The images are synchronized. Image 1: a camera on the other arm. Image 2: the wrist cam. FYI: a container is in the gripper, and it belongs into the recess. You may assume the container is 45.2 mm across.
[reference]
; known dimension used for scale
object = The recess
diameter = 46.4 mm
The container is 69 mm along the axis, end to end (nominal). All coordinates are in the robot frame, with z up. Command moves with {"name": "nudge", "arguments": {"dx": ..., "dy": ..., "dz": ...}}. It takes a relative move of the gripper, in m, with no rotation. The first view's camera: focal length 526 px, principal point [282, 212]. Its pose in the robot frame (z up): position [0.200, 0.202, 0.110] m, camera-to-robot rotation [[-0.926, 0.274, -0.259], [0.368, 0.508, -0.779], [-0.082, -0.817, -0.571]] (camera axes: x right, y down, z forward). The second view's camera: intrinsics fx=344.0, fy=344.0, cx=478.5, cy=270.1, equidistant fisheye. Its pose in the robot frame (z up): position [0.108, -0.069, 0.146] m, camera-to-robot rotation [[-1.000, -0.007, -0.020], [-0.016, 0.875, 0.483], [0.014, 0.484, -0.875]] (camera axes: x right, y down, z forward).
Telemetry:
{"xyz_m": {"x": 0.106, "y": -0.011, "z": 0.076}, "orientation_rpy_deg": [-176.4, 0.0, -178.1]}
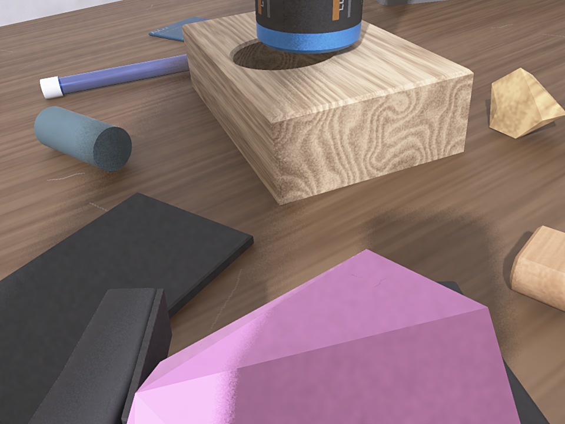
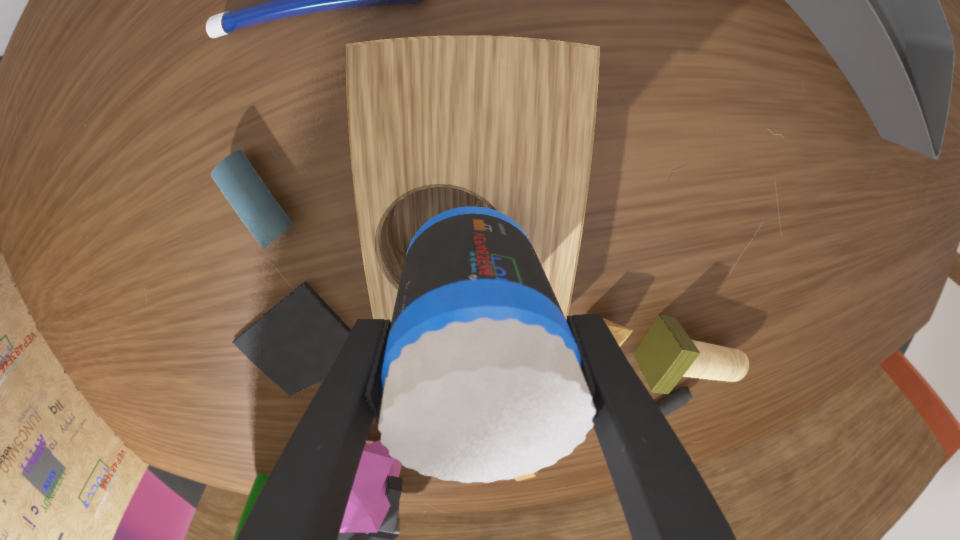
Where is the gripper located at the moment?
{"x": 0.106, "y": -0.011, "z": 0.076}
